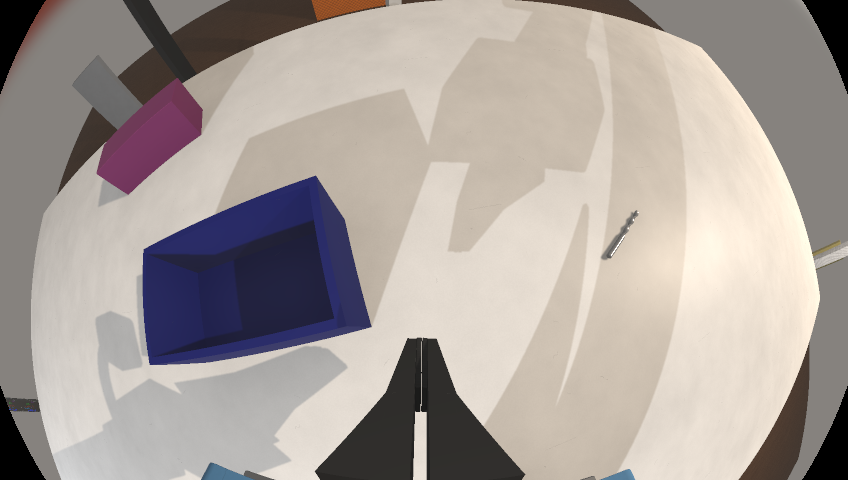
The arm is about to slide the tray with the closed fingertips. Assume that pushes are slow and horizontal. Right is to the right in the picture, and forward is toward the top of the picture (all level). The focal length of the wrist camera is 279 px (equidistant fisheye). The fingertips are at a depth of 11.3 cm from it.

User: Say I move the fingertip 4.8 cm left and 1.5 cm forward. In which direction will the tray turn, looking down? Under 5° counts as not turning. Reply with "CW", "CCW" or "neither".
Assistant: neither

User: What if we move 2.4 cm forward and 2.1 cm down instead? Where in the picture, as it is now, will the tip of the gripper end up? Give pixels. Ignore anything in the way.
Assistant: (421, 301)
